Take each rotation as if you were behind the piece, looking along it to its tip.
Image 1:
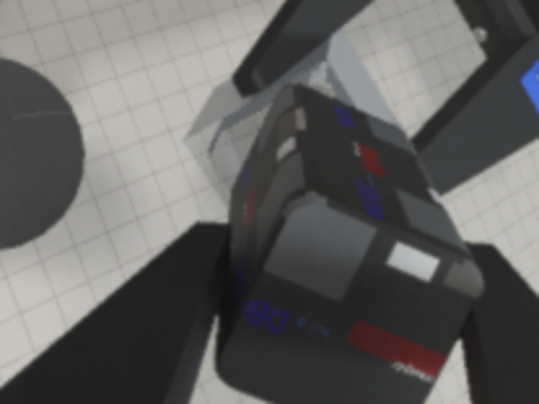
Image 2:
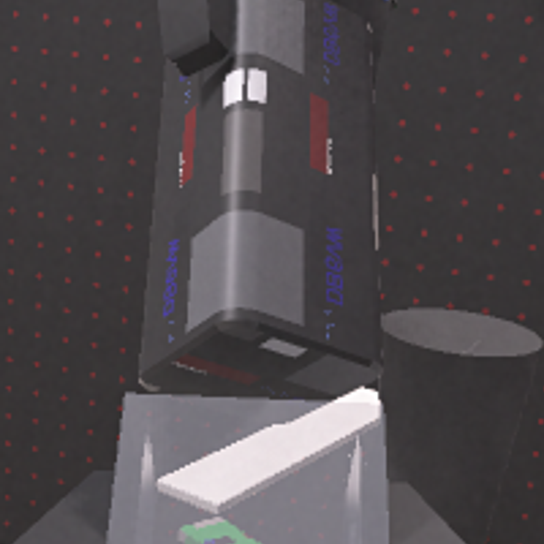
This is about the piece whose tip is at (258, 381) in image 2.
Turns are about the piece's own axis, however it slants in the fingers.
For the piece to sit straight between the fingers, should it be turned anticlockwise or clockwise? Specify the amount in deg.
22° anticlockwise

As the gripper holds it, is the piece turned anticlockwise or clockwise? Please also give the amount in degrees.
22° clockwise
